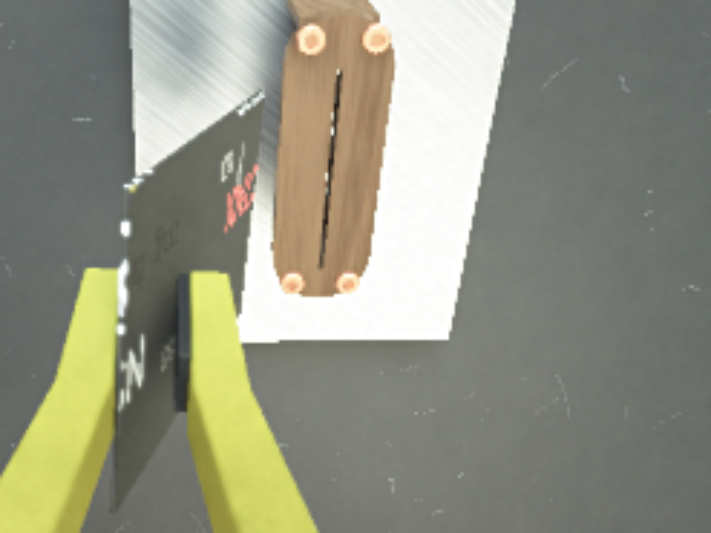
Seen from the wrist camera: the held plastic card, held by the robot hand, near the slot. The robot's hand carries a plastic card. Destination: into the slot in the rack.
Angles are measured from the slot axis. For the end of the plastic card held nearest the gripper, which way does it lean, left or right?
left
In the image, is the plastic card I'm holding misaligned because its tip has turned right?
Yes
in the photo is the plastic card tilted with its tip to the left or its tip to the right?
right
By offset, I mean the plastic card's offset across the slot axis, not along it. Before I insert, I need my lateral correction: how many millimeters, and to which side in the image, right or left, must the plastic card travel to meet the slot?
20 mm, right
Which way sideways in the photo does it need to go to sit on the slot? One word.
right
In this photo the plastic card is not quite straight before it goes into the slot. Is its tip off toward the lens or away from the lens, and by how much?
Away from the lens, 14°
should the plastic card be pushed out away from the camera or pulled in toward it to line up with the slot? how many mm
pushed out away from the camera, 9 mm
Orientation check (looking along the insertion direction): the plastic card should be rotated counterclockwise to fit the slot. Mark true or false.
True
